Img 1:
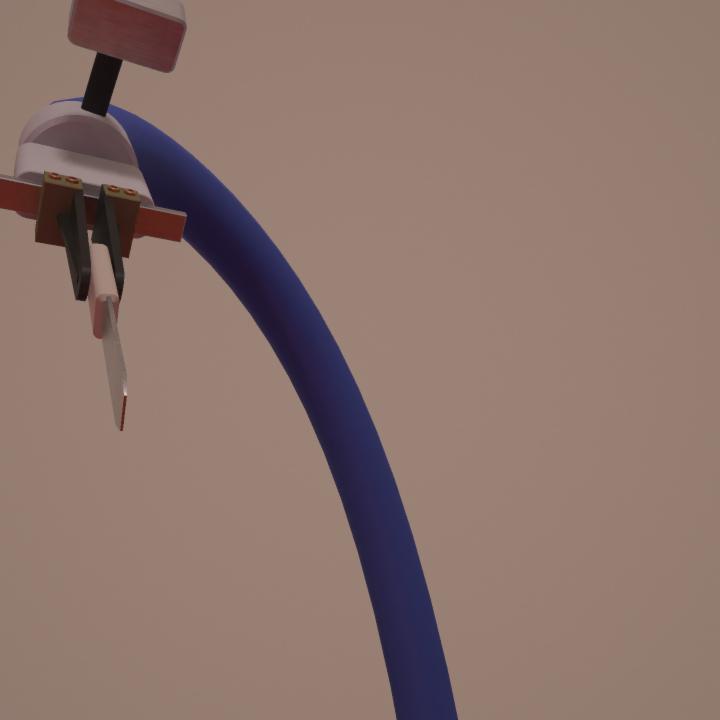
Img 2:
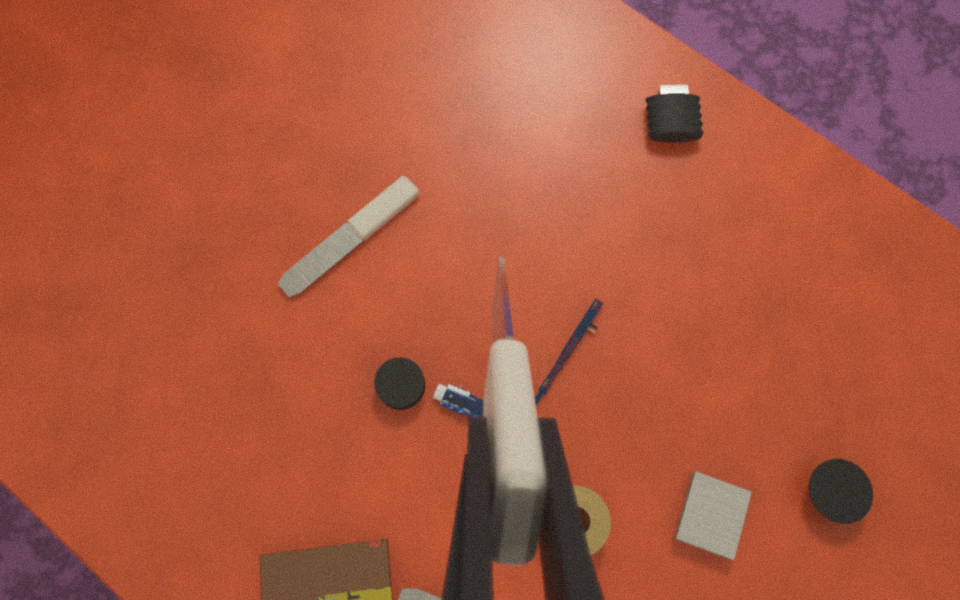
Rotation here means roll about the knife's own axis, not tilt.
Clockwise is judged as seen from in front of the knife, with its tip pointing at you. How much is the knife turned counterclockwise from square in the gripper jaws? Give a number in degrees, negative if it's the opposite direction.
5
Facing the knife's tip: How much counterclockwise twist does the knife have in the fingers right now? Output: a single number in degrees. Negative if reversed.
5
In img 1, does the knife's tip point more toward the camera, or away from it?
Toward
